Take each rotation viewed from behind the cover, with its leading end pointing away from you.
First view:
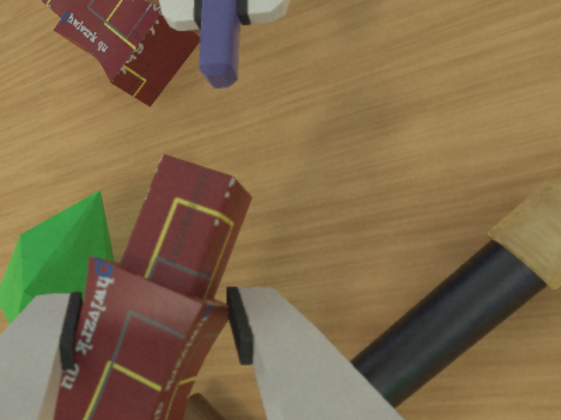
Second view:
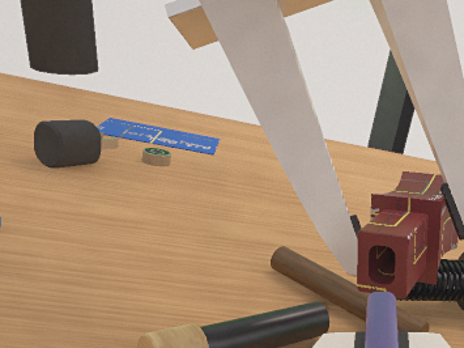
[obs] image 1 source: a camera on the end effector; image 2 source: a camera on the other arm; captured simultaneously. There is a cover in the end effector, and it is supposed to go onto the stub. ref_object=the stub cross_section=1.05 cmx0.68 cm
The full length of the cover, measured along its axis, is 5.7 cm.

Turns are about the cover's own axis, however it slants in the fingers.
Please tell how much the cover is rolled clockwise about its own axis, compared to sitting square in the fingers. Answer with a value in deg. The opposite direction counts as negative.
-21
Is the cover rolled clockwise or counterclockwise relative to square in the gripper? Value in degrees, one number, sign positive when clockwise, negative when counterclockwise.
-21
